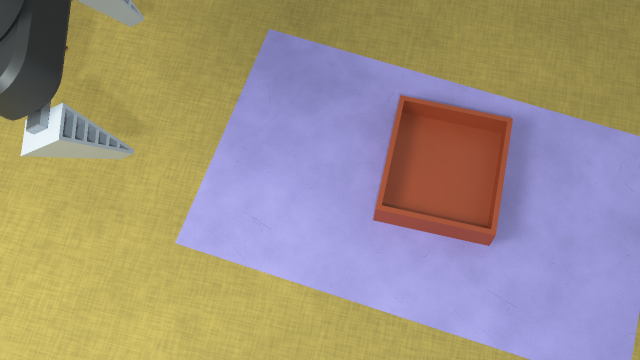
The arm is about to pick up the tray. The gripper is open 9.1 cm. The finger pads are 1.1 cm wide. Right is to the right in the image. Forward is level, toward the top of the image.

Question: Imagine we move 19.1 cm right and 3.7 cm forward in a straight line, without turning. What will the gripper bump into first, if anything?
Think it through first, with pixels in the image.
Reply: Path of the gripper's tip: [132, 85] to [441, 38]
Height above the table: 14.8 cm to 14.8 cm
Nothing is in the way.
Answer: Nothing
